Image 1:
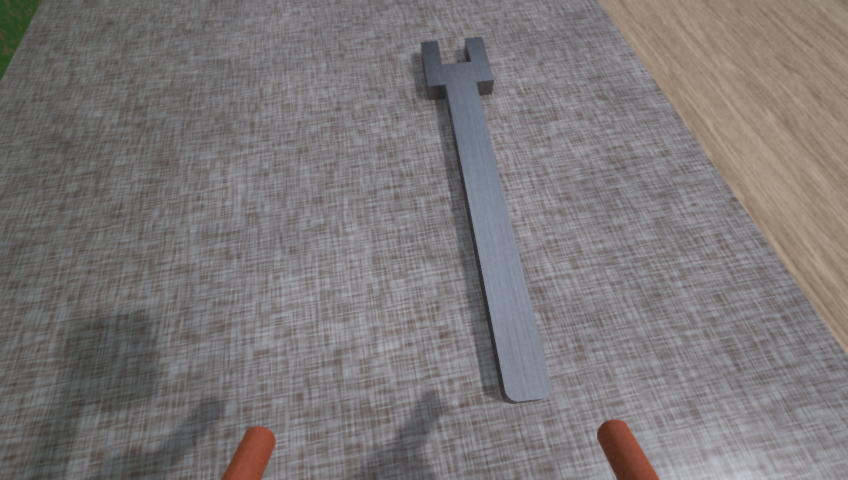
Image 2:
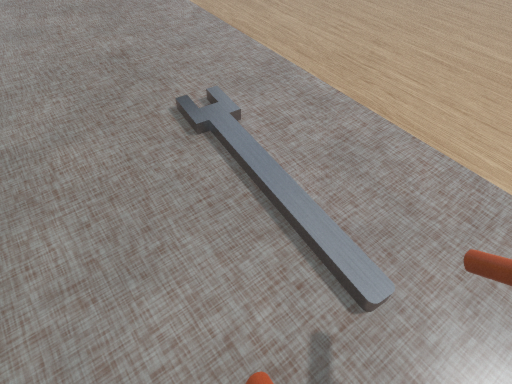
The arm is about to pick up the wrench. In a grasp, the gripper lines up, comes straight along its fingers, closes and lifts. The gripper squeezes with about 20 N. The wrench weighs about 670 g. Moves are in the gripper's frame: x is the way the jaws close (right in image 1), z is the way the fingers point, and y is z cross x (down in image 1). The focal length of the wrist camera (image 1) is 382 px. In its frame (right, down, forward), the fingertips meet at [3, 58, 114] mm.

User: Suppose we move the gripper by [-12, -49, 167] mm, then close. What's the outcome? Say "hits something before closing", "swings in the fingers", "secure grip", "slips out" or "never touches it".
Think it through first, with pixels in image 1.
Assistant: Open fingertips: [337, 168] and [483, 164]
Their height above the table: 5 mm
Way in: a finger hits the wrench at [494, 178].
Answer: hits something before closing

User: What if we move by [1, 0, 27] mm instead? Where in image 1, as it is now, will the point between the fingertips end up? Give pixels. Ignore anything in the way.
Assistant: [436, 371]
